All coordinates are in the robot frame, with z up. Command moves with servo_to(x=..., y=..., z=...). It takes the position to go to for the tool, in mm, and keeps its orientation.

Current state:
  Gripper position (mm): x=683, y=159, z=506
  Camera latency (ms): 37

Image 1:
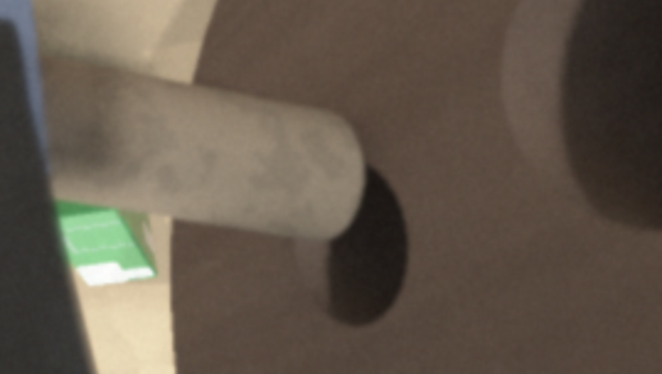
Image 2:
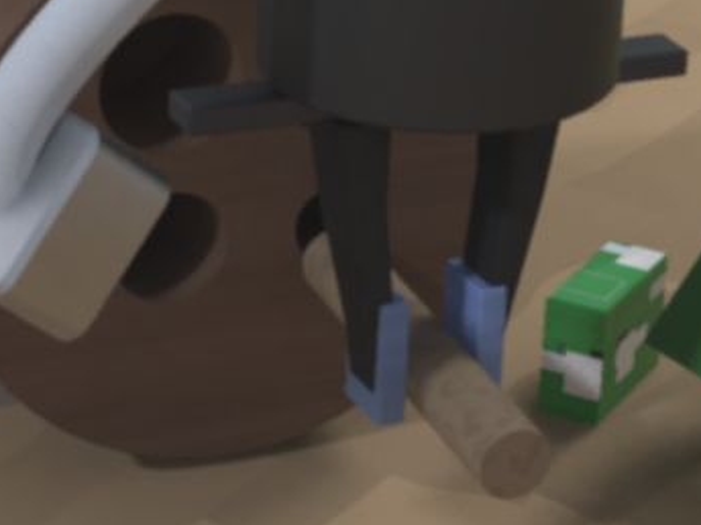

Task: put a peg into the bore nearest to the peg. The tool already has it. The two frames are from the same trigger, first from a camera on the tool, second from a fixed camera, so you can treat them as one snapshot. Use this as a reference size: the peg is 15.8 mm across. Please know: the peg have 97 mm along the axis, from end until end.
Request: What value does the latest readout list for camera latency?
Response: 37 ms
